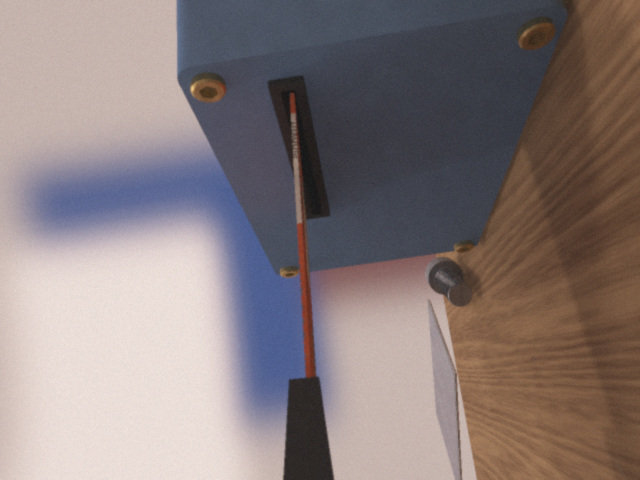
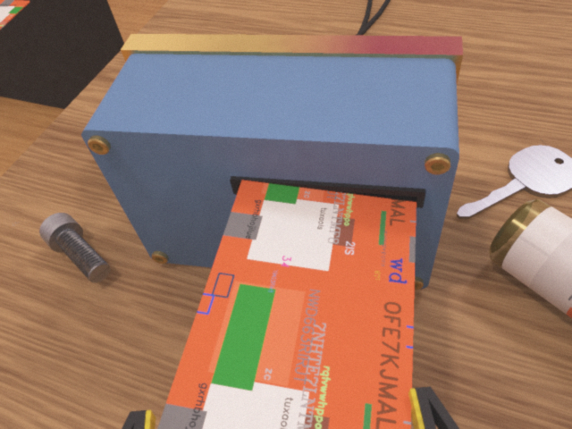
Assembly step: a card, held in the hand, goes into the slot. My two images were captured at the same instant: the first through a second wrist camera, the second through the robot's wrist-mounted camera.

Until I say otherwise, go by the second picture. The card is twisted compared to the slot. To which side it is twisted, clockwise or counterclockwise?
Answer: Clockwise
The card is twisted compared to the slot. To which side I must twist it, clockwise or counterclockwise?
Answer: Counterclockwise
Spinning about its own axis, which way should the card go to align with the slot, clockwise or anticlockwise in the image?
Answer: It should go anticlockwise.
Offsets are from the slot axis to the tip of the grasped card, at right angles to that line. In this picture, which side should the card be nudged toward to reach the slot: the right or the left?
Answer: It should be nudged toward the left.
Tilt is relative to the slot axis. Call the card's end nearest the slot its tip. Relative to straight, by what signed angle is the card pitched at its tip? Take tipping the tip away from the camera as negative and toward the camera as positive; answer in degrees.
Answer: -3°
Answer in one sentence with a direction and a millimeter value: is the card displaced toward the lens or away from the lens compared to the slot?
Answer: It is displaced 2 mm toward the lens.
